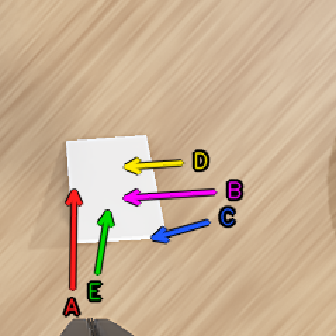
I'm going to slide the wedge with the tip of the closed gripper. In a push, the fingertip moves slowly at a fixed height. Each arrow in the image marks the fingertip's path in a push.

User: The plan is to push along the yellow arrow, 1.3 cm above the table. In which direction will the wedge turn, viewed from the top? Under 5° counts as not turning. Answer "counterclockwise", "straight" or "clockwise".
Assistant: counterclockwise
